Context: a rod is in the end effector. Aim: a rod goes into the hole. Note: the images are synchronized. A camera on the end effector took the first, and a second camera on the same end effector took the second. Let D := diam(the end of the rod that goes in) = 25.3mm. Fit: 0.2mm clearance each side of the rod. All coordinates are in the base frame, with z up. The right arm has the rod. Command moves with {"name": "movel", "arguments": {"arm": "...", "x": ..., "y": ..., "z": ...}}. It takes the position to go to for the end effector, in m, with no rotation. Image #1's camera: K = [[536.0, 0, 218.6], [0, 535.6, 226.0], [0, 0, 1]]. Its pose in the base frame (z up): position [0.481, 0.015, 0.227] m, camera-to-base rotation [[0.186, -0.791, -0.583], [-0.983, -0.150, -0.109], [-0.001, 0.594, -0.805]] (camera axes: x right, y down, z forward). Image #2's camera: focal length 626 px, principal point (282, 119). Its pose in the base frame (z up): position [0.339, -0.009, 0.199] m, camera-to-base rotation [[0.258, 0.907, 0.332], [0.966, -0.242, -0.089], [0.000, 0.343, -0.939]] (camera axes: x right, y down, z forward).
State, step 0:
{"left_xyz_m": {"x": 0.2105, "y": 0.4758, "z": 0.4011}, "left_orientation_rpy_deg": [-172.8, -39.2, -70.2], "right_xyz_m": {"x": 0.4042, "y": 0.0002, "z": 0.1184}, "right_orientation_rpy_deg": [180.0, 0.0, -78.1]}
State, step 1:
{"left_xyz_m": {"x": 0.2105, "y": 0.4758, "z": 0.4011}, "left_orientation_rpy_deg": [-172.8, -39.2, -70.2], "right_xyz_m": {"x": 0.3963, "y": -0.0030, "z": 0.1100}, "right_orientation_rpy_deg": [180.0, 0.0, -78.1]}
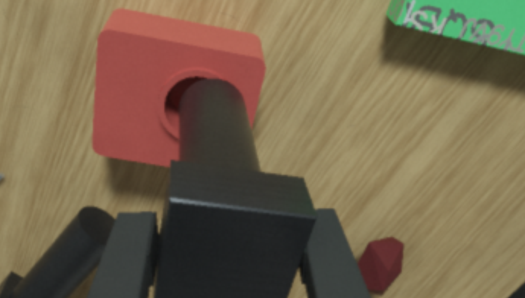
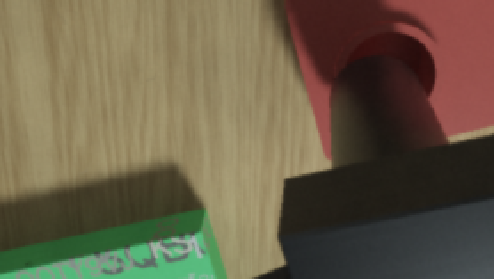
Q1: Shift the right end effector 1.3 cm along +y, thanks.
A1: {"name": "movel", "arguments": {"arm": "right", "x": 0.3963, "y": 0.0100, "z": 0.1100}}

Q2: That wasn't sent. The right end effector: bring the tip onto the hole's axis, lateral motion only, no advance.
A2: {"name": "movel", "arguments": {"arm": "right", "x": 0.3931, "y": 0.0025, "z": 0.1100}}

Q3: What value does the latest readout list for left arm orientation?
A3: [-172.8, -39.2, -70.2]
